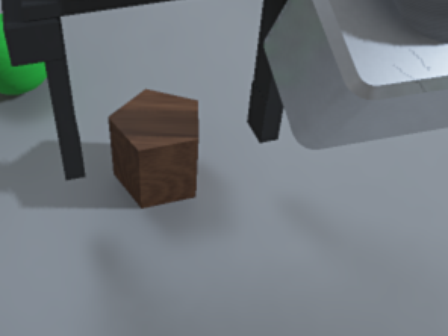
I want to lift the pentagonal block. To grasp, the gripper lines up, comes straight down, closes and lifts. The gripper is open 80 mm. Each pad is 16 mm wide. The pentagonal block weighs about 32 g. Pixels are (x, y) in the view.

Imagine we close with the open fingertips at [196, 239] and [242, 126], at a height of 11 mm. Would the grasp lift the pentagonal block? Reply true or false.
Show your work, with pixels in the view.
Way in: clear.
Between the pads: nothing. They close 2 mm to the side of it.
Answer: false
